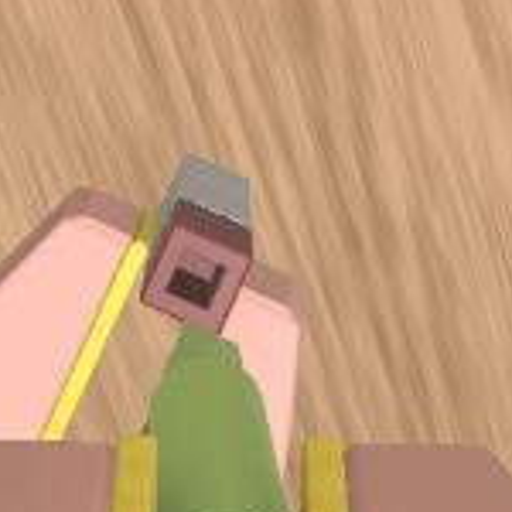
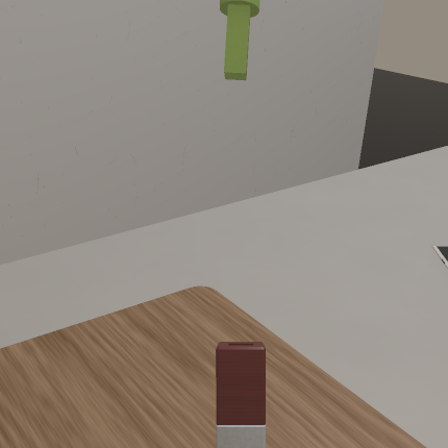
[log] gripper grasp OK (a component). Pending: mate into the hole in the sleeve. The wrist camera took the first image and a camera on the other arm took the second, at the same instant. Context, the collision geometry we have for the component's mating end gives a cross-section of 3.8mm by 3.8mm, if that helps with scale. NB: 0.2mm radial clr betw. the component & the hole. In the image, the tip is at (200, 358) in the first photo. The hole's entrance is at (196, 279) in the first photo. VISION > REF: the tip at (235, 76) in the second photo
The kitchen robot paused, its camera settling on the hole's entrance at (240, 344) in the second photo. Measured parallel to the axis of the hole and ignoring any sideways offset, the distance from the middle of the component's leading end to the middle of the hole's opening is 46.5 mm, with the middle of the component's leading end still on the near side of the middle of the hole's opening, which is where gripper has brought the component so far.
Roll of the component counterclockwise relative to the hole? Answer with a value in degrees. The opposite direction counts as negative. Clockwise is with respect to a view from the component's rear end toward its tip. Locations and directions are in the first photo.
-1

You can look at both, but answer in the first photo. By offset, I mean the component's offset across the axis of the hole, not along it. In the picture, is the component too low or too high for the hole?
It's too high in the picture.

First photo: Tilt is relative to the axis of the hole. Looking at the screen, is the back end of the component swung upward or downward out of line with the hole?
downward

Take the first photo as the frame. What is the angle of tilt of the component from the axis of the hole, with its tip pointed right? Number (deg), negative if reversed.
-3

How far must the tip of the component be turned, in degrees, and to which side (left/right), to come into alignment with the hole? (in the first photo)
3 degrees, right
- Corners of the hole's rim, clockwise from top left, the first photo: (184, 249), (226, 267), (207, 310), (165, 291)
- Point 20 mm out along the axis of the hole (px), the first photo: (190, 336)
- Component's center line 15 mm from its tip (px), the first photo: (209, 433)
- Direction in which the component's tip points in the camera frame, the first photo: [-0.08, 0.00, 1.00]
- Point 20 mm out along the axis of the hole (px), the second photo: (240, 224)
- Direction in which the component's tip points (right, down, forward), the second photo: [-0.06, 1.00, 0.02]
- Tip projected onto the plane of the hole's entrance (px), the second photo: (235, 340)
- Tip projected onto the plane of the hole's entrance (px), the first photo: (210, 221)

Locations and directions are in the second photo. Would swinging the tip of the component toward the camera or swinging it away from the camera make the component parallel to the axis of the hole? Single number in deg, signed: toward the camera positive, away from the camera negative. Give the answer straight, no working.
0

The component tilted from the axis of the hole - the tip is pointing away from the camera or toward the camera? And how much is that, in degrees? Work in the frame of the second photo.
0 deg
